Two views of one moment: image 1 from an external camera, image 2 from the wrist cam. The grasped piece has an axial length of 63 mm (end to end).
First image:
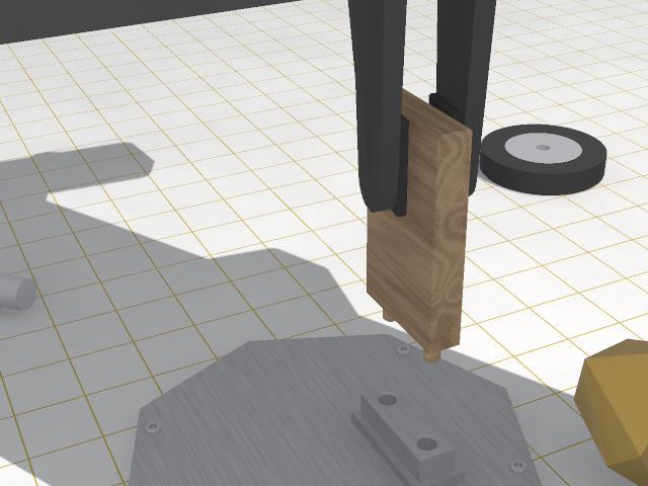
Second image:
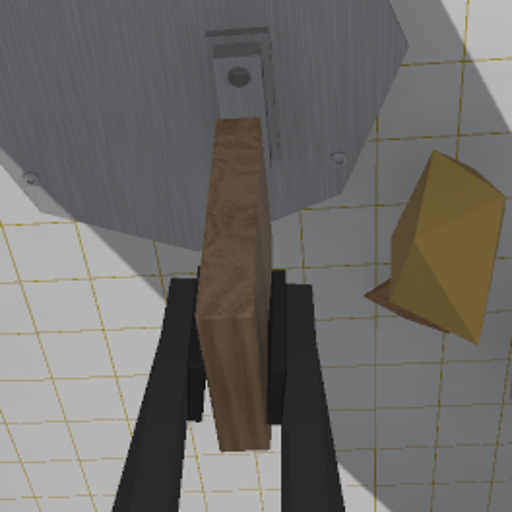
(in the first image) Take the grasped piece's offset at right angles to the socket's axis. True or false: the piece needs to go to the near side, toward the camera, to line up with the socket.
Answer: True

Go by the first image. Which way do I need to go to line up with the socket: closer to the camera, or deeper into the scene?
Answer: Closer to the camera.

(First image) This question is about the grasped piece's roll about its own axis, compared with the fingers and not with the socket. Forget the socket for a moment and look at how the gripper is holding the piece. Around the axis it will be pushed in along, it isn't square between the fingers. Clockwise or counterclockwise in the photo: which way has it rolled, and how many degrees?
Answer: counterclockwise, 8 degrees
